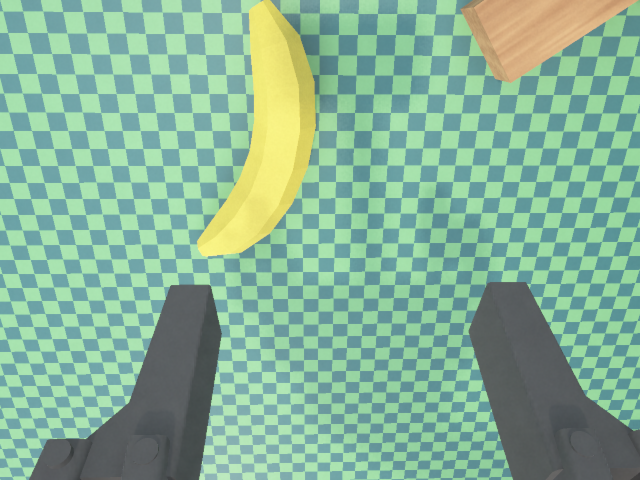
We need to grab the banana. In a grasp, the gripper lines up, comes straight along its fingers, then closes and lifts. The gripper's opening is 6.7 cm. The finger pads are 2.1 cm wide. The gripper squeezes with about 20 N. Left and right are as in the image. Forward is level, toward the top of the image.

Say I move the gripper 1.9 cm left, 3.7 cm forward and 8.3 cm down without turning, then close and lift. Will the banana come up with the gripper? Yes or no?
No
